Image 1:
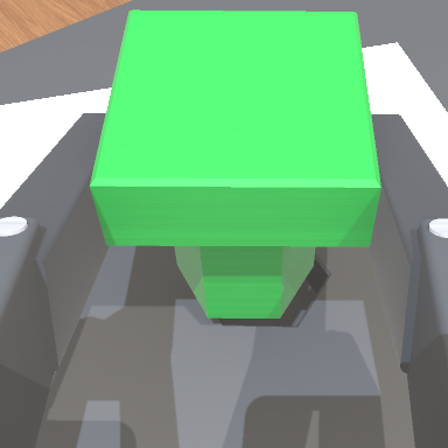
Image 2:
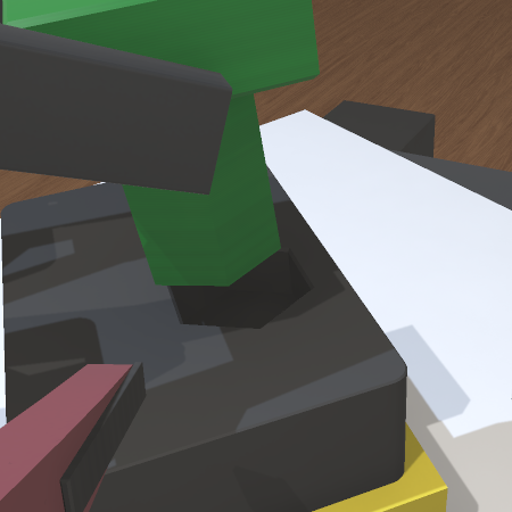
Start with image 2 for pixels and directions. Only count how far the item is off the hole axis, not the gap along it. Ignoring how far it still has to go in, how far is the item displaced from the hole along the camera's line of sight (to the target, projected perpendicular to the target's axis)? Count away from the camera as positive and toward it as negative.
+3.4 mm
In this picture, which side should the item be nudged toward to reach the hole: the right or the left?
It should be nudged toward the right.
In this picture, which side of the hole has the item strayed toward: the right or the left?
It has strayed toward the left.
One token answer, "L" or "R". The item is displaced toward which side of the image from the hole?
L
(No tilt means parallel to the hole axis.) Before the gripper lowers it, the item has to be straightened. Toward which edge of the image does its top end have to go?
Right
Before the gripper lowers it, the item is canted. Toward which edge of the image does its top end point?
Left
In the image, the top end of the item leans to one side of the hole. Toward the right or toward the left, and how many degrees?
Toward the left, 3°
